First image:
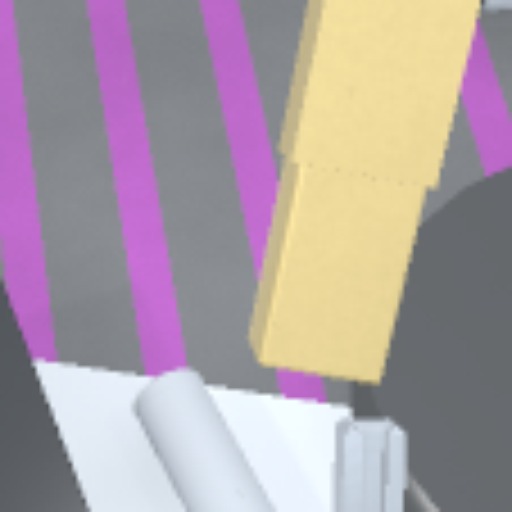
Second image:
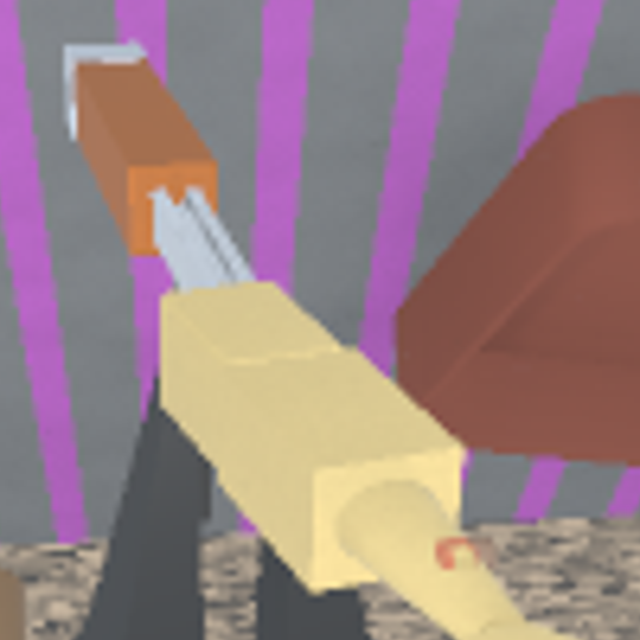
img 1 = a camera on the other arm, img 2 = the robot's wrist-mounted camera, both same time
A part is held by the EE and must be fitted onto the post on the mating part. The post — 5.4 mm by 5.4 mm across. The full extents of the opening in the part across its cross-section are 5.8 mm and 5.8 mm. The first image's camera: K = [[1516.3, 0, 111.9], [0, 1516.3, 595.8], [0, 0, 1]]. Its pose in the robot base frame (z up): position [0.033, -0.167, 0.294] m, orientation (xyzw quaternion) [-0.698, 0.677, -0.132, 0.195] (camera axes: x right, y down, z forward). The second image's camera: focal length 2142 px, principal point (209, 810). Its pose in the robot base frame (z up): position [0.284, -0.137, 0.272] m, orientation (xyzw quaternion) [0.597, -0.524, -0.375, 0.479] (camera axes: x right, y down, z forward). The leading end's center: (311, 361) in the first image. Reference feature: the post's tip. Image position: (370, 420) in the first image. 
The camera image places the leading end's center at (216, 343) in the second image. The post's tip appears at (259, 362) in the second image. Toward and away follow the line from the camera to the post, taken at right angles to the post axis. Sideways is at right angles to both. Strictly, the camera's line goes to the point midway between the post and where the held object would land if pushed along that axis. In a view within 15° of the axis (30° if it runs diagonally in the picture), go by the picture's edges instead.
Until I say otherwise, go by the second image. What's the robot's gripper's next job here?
Swing the part's rear end 8° to the left and 8° nearer to the camera, pivoting on its leading end. Shift the part 0.0027 m to the right and 0.0053 m further from the camera. Then push it straight on.
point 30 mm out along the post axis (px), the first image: (382, 57)
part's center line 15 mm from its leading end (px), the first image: (349, 190)
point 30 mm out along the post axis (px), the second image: (325, 479)
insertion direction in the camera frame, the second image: [-0.16, -0.49, 0.85]
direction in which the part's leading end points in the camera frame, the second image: [-0.34, -0.52, 0.78]
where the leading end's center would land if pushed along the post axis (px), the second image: (207, 327)
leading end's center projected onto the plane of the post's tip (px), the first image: (310, 413)
